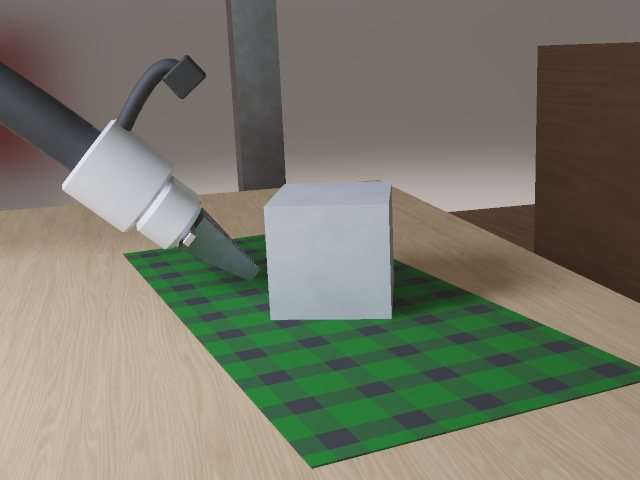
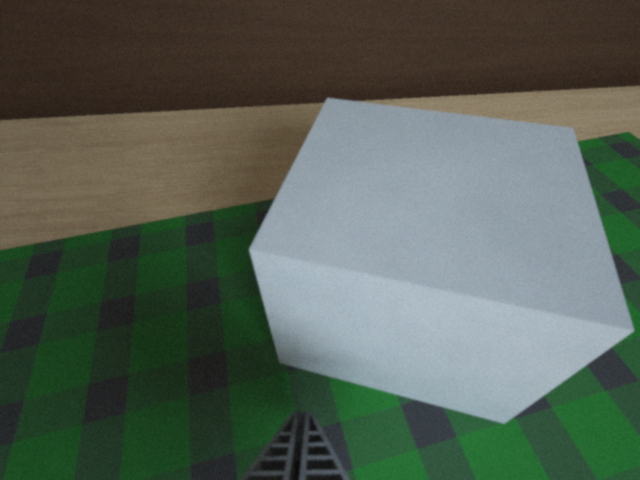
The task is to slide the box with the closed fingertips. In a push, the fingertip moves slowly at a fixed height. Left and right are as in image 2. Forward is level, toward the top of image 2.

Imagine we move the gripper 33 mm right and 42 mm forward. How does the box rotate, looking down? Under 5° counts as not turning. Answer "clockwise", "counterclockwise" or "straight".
straight

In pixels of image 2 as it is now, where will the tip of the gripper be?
(372, 333)

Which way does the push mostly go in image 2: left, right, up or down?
up

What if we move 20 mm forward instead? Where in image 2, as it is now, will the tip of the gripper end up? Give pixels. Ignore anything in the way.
(304, 378)
